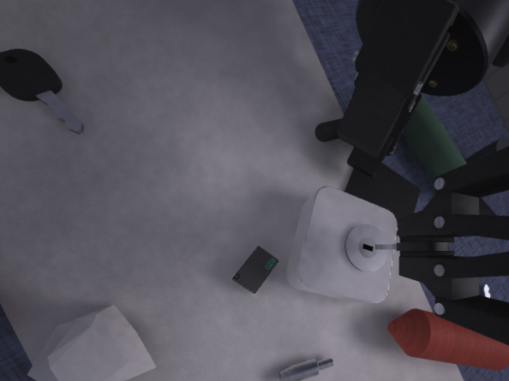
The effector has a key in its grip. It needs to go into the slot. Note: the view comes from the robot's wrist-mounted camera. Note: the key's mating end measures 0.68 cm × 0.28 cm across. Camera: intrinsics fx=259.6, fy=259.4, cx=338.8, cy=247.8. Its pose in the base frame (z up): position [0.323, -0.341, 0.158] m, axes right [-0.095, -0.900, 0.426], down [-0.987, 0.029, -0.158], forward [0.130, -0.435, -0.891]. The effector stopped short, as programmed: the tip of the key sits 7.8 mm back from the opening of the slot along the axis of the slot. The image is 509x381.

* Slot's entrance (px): (367, 247)
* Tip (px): (376, 246)
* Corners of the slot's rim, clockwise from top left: (363, 243), (373, 246), (372, 251), (362, 248)
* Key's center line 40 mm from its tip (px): (437, 246)
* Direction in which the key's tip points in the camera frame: [-0.56, 0.00, 0.83]
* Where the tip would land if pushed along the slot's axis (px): (369, 249)
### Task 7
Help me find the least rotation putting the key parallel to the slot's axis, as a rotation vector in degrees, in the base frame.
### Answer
[-8, 9, 0]
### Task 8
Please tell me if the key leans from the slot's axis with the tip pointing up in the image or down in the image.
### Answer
Up
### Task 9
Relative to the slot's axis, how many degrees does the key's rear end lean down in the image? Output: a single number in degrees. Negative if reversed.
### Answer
10.8
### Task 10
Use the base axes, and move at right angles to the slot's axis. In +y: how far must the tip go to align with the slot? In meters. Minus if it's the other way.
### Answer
0.0008
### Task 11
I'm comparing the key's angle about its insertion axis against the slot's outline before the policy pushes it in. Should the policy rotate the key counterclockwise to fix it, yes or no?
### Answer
No.
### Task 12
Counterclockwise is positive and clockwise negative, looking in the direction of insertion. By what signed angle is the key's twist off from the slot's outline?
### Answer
+17.1°
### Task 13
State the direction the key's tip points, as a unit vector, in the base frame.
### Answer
[0.16, 0.14, -0.98]
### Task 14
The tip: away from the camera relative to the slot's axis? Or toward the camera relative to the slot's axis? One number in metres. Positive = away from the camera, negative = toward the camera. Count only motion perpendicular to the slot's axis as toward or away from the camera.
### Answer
0.0006
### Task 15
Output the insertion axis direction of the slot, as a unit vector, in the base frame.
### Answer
[0.00, 0.00, -1.00]
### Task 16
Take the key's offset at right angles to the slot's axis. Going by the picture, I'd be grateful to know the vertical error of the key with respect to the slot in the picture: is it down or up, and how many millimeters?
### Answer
Down, 1.1 mm
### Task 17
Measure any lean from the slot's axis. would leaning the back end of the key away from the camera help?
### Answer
no
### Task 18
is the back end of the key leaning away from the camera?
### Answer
yes
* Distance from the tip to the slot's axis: 0.0012 m
